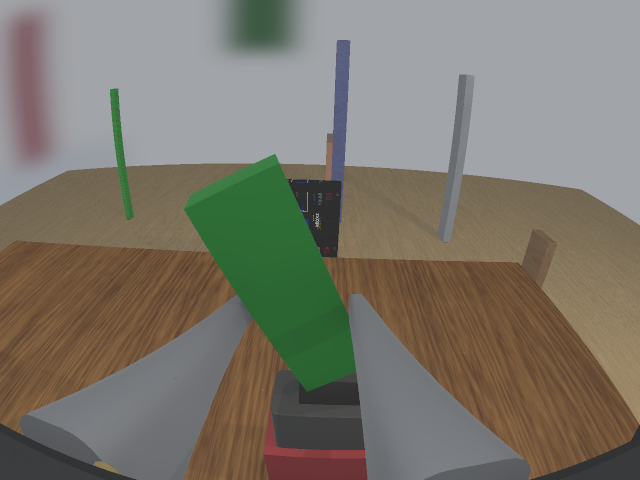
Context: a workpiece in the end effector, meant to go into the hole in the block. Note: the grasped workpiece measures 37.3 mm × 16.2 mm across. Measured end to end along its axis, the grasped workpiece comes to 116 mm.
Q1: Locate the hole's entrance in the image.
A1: [331, 393]
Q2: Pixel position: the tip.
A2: [335, 368]
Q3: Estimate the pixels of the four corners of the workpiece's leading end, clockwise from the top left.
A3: [301, 370], [362, 344], [371, 364], [307, 391]
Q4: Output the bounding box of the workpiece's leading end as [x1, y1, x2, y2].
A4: [301, 344, 371, 391]
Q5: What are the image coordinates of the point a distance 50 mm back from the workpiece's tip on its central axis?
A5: [299, 306]
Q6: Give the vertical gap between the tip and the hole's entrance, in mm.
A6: 13 mm
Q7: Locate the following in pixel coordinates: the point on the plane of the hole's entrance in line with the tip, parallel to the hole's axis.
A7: [333, 382]
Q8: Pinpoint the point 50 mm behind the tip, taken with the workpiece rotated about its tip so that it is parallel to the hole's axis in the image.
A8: [341, 295]
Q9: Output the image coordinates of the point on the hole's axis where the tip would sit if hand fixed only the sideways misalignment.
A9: [333, 379]
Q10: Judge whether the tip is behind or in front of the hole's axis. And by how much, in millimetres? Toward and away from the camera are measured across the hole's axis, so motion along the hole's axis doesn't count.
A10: behind, 8 mm
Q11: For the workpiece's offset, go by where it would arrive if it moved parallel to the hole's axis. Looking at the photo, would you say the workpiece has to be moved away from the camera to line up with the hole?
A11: No
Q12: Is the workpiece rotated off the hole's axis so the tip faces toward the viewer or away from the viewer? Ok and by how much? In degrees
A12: away, 7°
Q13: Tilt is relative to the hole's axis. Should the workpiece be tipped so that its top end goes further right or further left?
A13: right
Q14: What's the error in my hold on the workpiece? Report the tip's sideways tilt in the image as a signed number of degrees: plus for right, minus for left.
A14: 22°
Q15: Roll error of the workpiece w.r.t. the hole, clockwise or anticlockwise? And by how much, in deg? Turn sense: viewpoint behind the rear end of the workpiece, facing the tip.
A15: anticlockwise, 13°
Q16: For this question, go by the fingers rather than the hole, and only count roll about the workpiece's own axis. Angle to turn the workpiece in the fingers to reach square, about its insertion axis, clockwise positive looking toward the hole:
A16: +14°
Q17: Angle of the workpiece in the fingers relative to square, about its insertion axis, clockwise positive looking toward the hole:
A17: -14°
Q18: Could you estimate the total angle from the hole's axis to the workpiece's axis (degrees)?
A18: 23°
